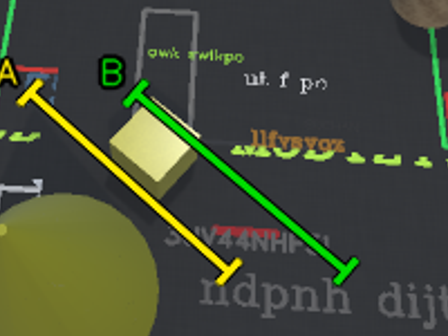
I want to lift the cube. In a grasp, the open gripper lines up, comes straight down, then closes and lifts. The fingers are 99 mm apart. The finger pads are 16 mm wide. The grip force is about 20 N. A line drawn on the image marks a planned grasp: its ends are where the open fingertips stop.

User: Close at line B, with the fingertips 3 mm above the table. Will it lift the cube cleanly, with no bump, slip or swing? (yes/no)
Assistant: no
